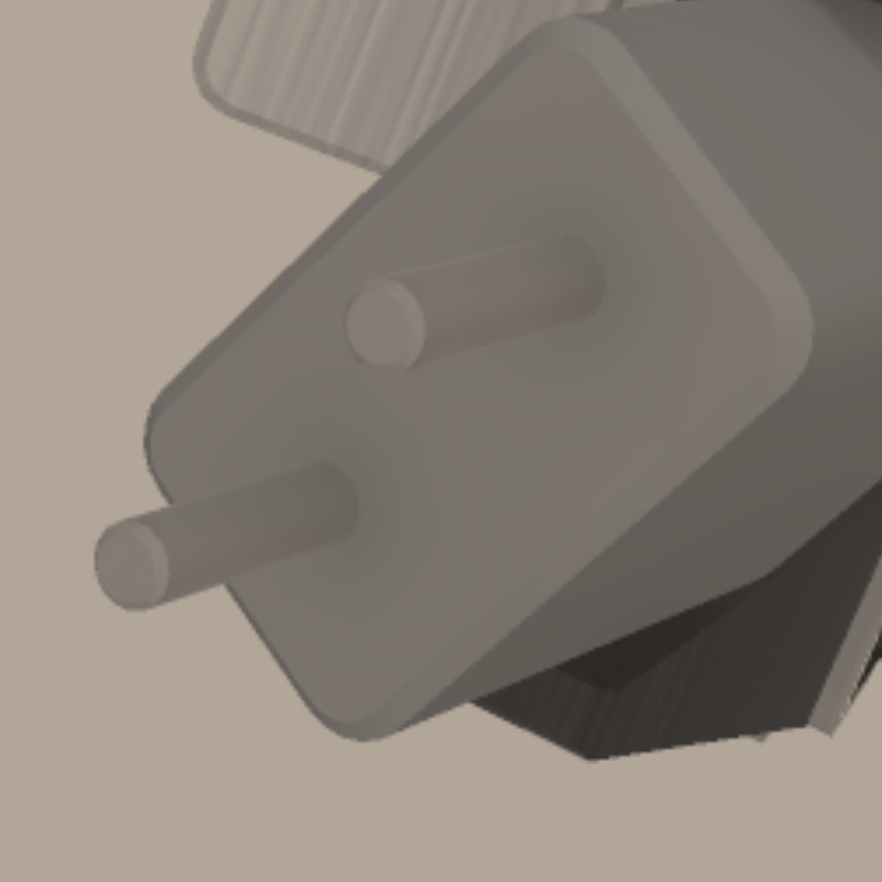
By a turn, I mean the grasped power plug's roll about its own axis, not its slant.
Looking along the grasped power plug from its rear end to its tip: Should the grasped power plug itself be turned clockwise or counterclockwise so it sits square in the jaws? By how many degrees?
clockwise, 26°

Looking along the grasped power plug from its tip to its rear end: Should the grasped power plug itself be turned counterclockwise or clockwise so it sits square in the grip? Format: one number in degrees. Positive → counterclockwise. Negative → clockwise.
26

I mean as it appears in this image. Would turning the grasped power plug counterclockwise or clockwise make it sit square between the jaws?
counterclockwise
